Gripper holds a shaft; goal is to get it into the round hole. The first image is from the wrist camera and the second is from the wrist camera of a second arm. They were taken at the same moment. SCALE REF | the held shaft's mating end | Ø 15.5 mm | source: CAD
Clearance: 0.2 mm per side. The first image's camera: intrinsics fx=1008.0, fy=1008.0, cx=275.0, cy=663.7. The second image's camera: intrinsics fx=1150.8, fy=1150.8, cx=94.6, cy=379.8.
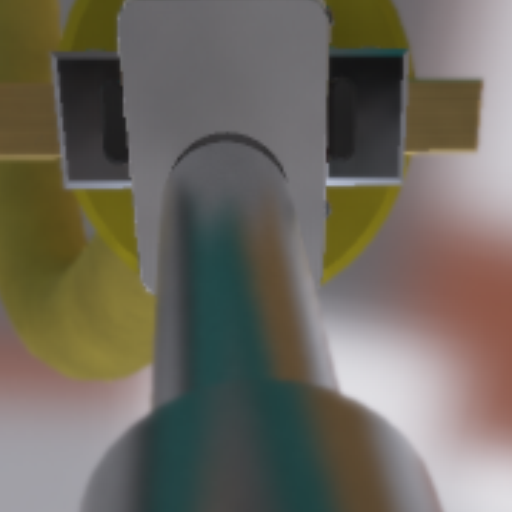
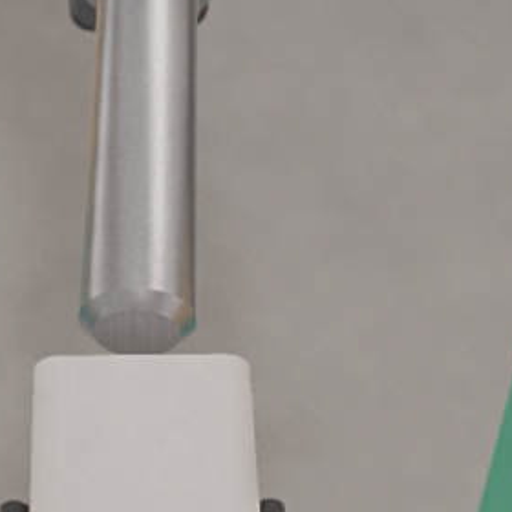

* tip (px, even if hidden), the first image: (226, 208)
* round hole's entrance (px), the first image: (228, 199)
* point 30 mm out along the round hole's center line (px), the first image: (225, 292)
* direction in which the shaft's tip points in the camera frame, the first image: [-0.07, -0.67, 0.74]
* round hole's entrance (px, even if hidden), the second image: (138, 406)
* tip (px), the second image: (136, 334)
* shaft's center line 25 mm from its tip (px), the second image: (141, 182)
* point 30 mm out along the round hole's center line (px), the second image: (134, 209)
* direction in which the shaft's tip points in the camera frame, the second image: [-0.05, 0.87, -0.49]
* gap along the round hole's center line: 12 mm
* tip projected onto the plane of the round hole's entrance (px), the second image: (138, 417)
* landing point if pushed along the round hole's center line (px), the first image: (227, 176)
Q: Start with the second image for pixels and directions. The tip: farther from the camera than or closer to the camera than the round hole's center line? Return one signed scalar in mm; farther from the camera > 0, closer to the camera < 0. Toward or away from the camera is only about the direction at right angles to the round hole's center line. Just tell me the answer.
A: +3
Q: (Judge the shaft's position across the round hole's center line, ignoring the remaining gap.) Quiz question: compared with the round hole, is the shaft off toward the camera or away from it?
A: Away from it
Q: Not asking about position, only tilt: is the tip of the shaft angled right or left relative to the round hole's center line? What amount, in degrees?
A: 3° left
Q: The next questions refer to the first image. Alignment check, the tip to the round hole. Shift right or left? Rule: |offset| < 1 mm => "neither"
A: neither
